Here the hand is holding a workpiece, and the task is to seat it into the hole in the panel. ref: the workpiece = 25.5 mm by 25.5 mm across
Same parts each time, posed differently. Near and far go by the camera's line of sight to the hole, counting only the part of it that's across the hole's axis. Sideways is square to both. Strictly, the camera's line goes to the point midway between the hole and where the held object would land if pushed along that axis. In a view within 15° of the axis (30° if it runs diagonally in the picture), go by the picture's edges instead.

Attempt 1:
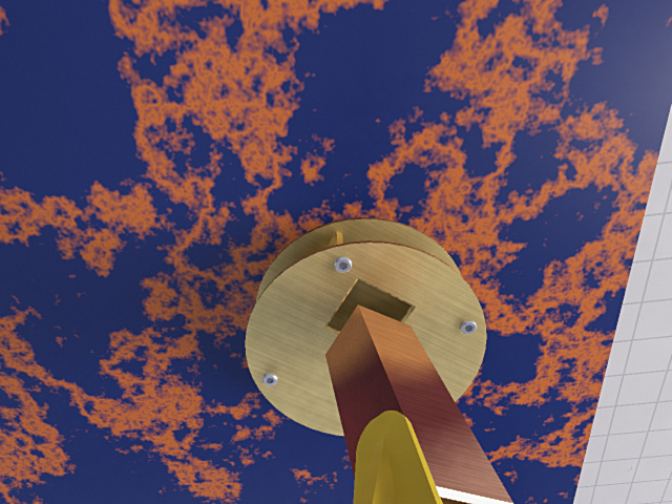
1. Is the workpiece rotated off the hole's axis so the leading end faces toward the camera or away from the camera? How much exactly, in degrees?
Toward, 2.4 degrees
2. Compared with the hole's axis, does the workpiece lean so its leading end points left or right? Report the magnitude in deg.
Left, 9.1 degrees
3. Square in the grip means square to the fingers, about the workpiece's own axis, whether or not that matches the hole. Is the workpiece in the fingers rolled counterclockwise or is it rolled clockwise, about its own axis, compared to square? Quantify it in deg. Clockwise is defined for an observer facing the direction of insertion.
Counterclockwise, 16.6 degrees
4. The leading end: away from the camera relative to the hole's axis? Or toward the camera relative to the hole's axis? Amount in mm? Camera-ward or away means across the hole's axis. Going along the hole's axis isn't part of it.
Away, 1.3 mm
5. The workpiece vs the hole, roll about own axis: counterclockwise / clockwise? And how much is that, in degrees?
Clockwise, 0.6 degrees
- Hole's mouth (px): (369, 317)
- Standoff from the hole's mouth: 11.9 mm

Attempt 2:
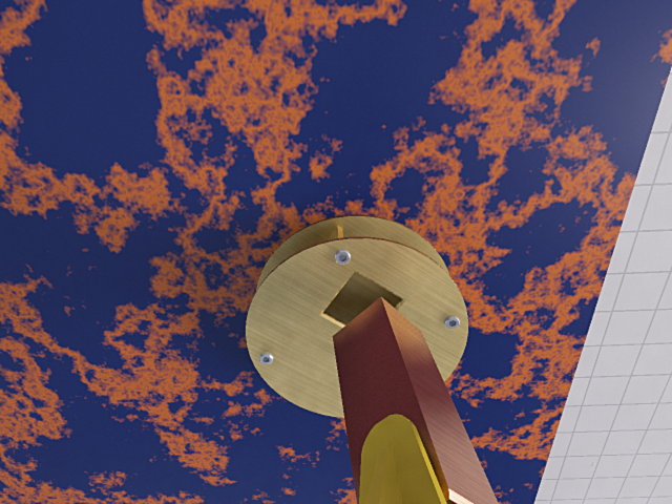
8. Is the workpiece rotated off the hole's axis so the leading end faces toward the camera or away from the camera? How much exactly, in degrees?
Toward, 3.9 degrees
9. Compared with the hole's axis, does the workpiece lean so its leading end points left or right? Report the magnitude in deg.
Left, 5.3 degrees
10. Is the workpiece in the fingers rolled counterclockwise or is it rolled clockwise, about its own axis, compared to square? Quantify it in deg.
Counterclockwise, 0.1 degrees
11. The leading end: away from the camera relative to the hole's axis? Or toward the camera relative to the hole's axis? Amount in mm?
Toward, 5.1 mm
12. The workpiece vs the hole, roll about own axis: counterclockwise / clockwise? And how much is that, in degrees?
Clockwise, 12.6 degrees
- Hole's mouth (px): (362, 307)
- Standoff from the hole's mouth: 25.5 mm

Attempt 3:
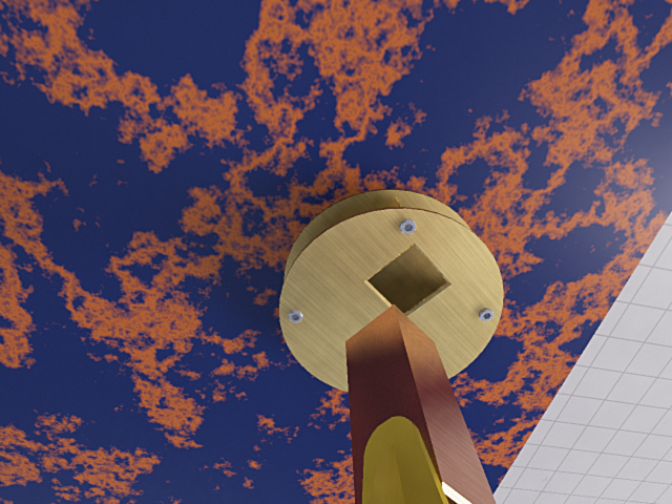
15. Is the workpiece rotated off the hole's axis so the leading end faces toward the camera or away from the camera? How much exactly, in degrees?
Away, 1.2 degrees
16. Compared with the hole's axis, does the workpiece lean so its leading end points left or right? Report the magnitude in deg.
Right, 0.6 degrees
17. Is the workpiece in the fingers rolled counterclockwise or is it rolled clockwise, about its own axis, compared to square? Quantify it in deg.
0.0 degrees
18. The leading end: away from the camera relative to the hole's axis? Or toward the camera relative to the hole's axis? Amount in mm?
Away, 5.2 mm
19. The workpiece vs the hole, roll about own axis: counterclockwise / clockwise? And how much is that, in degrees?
Counterclockwise, 1.7 degrees
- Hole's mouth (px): (408, 282)
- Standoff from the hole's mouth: 28.7 mm

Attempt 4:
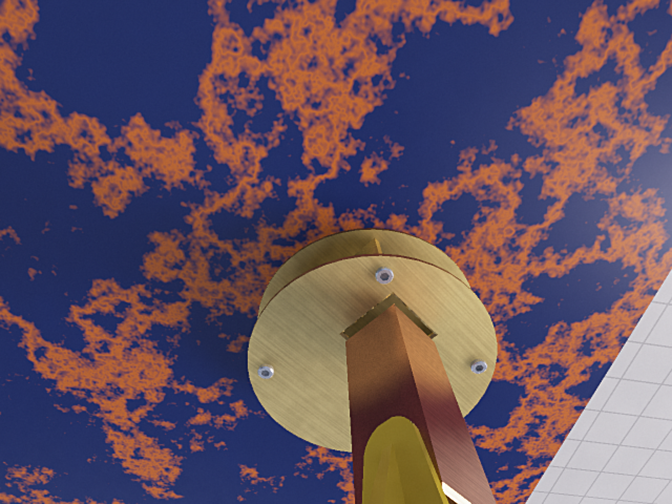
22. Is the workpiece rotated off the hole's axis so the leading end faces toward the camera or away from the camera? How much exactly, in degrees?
0.0 degrees
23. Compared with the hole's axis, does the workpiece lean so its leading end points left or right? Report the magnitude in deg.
0.0 degrees
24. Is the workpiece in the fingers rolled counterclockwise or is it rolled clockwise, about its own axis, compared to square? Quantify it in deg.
0.0 degrees
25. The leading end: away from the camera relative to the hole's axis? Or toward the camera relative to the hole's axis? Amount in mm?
0.0 mm
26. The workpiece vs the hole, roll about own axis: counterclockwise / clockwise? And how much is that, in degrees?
0.0 degrees
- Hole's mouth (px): (388, 334)
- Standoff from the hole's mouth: 3.6 mm

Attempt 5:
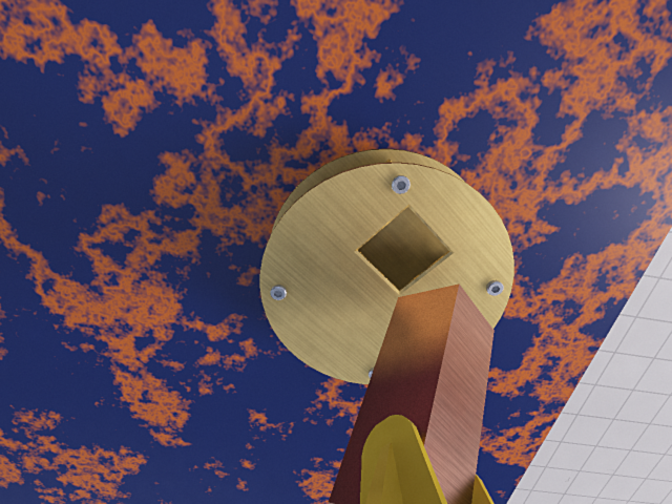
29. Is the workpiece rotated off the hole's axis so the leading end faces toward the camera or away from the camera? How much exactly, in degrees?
Toward, 9.8 degrees
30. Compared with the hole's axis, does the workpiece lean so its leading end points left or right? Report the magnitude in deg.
Right, 28.9 degrees
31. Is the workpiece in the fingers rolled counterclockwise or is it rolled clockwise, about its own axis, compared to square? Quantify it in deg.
Clockwise, 6.4 degrees
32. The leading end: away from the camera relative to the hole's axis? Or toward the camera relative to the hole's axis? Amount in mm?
Away, 18.2 mm
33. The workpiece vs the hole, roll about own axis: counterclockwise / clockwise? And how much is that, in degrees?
Clockwise, 6.5 degrees
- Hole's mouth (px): (404, 252)
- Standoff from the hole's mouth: 21.7 mm

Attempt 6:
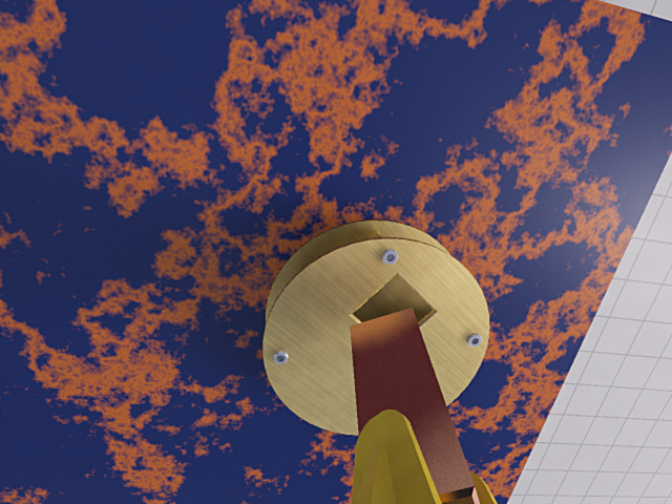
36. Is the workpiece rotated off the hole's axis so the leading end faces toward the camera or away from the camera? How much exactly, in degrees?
Toward, 1.1 degrees
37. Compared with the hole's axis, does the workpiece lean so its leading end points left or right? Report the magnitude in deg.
Right, 6.9 degrees
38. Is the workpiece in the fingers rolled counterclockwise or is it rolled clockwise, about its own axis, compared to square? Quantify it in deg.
Clockwise, 24.5 degrees
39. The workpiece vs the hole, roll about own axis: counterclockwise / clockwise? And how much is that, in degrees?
Clockwise, 24.5 degrees
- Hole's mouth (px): (394, 313)
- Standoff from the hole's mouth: 19.3 mm
